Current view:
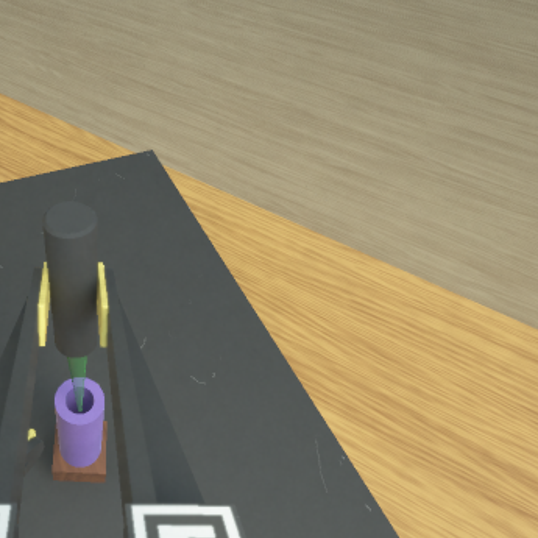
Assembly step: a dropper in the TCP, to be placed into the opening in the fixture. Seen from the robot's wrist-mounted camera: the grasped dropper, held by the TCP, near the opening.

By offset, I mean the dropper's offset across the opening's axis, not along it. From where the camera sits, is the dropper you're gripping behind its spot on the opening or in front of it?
In front

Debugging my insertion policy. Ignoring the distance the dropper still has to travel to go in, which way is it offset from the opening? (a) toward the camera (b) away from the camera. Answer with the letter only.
a

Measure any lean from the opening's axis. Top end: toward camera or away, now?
away

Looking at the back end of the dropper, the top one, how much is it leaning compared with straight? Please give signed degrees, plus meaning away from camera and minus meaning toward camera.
+5°
